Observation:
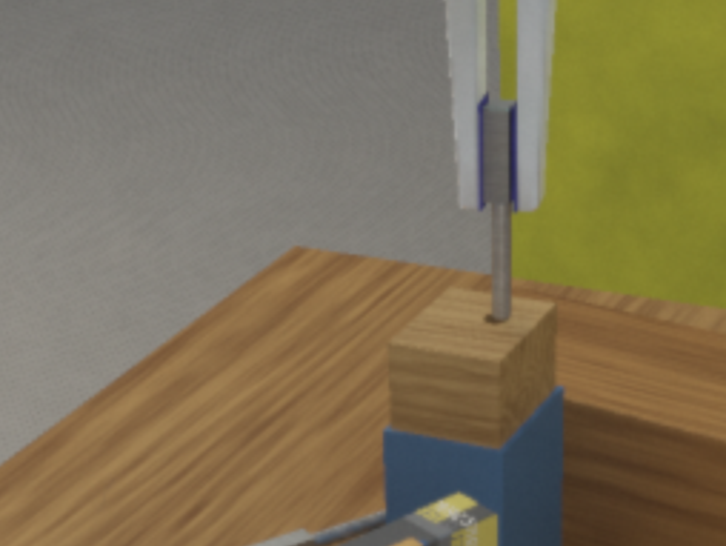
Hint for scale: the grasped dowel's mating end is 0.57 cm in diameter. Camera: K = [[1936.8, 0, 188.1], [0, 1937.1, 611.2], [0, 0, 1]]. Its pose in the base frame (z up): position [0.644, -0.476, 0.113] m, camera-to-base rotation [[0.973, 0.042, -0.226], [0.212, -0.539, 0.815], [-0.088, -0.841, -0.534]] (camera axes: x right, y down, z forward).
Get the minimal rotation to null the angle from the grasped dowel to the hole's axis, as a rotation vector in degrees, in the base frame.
[0, 0, 0]
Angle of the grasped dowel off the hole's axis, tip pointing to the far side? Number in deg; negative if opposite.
0
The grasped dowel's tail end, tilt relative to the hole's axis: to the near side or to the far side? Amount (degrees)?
0 degrees
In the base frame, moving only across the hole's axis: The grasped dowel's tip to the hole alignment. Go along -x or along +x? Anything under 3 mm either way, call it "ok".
ok
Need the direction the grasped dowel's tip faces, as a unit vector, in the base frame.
[0.00, 0.00, -1.00]
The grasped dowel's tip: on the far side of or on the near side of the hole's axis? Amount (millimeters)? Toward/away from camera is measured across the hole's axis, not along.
1.8 mm to the near side
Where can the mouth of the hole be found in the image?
[495, 318]
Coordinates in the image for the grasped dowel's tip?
[501, 316]
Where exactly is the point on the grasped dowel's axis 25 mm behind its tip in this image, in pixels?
[501, 238]
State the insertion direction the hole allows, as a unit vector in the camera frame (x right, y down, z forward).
[0.09, 0.84, 0.53]
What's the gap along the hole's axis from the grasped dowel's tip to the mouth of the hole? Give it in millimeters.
1.4 mm
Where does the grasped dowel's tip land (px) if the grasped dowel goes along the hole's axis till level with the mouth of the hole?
[501, 320]
